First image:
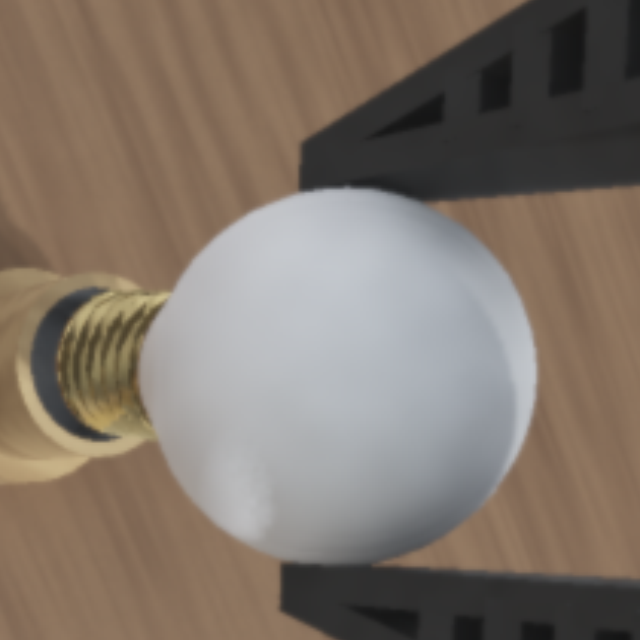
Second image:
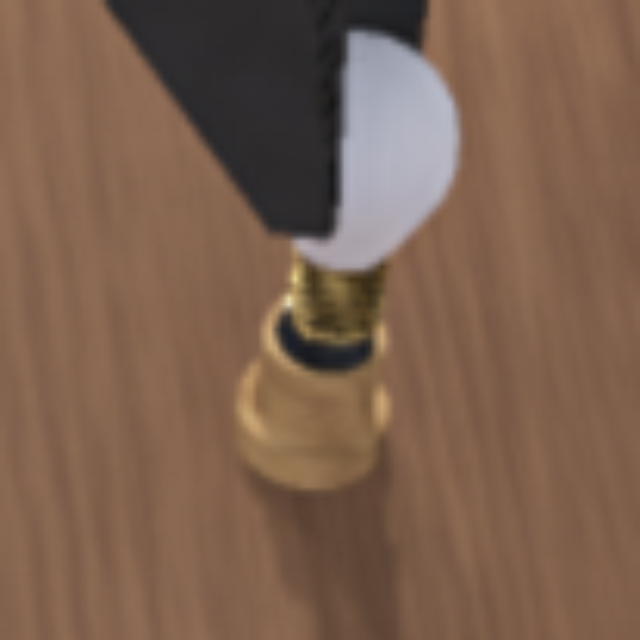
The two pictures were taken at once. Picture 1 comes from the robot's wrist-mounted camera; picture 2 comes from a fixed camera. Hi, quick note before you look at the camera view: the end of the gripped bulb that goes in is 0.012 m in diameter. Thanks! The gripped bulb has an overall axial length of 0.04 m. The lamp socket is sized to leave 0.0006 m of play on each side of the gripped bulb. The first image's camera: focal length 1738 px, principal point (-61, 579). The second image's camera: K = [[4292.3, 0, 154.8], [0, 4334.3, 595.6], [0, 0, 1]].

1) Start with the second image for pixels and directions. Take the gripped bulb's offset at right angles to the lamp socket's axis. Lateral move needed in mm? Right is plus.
-0.8 mm

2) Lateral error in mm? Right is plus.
0.8 mm

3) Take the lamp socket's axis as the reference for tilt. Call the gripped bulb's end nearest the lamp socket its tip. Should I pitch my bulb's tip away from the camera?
Yes.

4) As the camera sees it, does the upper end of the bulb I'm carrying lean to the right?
No

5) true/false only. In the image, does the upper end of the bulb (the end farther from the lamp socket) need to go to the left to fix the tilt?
false

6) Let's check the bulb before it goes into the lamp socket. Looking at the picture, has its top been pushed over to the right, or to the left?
Left
